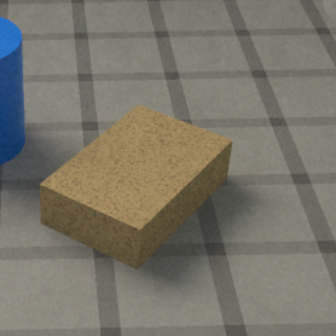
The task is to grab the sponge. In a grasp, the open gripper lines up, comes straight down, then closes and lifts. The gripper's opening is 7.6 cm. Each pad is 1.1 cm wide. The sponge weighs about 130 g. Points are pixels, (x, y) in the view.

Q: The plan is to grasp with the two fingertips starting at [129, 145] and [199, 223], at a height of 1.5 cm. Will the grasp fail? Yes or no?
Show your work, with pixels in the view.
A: Way in: a finger hits the sponge at [136, 127].
Answer: Yes
